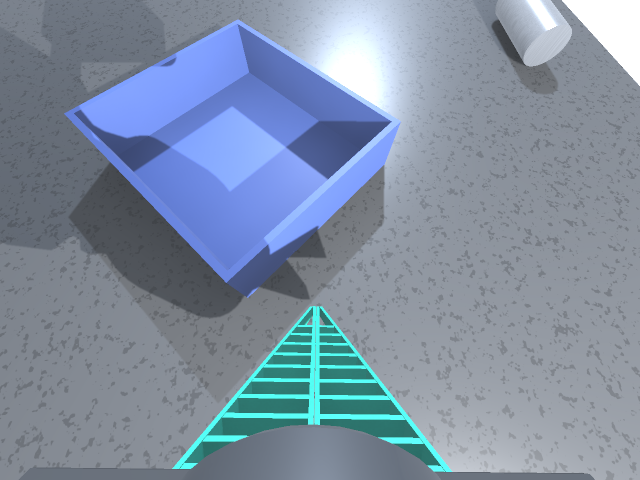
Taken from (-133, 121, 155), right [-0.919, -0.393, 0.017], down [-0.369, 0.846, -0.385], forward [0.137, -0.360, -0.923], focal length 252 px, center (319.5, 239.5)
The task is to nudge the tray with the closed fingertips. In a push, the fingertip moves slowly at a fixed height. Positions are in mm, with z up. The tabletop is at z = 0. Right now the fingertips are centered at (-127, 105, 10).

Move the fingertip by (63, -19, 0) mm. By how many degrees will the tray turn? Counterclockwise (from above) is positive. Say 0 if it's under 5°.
-11
